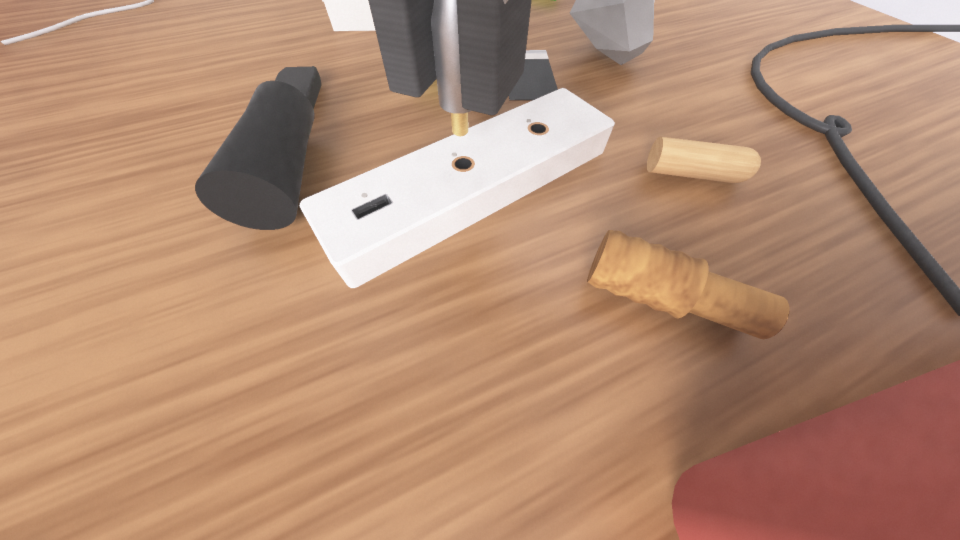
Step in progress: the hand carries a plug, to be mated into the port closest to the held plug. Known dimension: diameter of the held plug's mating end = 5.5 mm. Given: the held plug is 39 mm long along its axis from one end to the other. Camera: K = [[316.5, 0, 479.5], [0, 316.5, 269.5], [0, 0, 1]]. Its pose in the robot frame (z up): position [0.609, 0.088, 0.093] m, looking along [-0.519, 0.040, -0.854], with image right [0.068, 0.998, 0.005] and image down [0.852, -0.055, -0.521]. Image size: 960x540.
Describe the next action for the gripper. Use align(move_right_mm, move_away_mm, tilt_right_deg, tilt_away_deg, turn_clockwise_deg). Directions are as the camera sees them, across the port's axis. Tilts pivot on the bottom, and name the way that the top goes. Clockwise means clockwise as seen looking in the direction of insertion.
align(0.4, -2.6, 0, 1, 0)
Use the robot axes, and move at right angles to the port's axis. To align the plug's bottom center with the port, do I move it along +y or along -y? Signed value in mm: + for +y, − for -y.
0.4
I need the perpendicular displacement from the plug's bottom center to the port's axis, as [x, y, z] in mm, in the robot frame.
[2.6, 0.4, 0.0]
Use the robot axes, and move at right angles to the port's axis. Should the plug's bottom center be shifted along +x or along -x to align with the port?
+x
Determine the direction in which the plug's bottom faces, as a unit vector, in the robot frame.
[-0.01, -0.01, -1.00]
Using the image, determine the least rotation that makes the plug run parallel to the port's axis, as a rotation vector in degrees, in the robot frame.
[0, -1, 0]
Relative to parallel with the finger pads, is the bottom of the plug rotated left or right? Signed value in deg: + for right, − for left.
-1
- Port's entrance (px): (463, 163)
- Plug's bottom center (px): (460, 133)
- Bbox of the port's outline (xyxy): [454, 158, 471, 169]
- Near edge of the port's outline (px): (463, 169)
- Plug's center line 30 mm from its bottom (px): (455, 30)
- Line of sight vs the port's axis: 50°
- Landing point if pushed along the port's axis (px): (461, 159)
